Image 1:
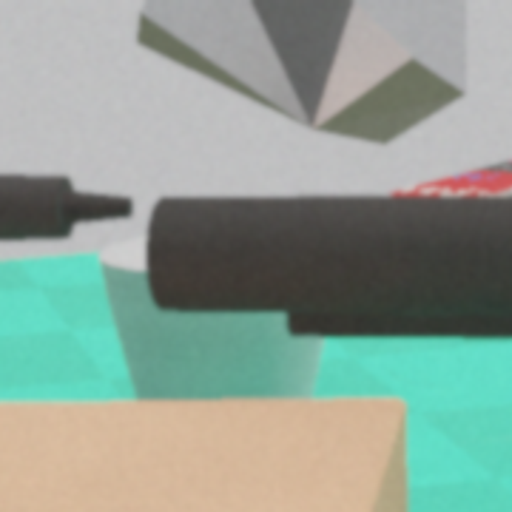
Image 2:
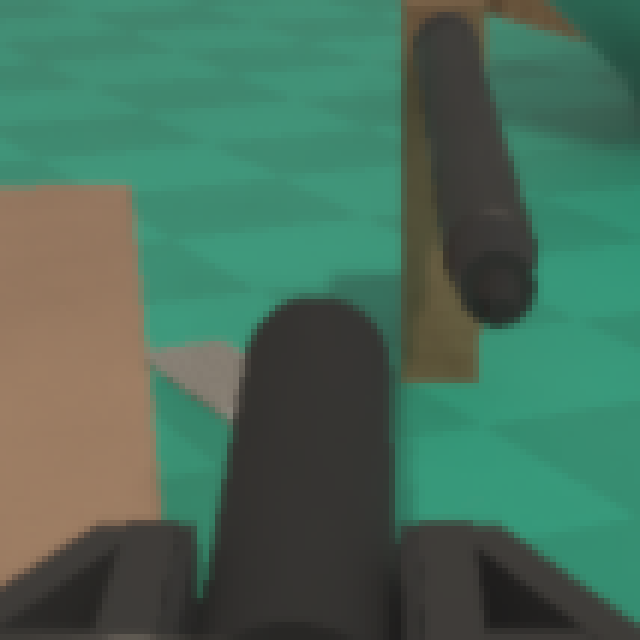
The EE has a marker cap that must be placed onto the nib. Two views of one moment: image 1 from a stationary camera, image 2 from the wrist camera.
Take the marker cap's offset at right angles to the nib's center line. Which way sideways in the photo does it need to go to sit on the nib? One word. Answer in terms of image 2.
right
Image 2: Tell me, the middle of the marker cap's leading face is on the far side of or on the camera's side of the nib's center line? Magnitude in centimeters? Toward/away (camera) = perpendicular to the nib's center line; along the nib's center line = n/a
far side, 0.09 cm
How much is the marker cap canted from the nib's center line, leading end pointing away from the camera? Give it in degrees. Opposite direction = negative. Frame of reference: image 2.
0.0
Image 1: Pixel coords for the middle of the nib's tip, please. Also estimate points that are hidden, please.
(130, 207)
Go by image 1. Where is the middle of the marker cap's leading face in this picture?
(160, 254)
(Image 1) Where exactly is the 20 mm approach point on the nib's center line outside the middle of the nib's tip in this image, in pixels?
(342, 206)
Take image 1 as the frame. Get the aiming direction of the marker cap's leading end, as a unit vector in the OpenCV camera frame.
[-0.96, -0.04, 0.28]
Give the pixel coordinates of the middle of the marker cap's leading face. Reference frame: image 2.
(317, 365)
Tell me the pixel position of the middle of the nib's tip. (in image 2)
(502, 312)
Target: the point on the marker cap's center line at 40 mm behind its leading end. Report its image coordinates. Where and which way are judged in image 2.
(301, 595)
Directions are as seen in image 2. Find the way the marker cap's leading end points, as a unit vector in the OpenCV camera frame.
[0.00, -0.40, 0.91]
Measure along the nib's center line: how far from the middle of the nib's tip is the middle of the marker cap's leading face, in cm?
0.65 cm
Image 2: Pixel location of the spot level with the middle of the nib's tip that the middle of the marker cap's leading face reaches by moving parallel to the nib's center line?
(318, 338)
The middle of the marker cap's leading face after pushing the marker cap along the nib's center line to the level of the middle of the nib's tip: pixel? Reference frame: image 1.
(89, 254)
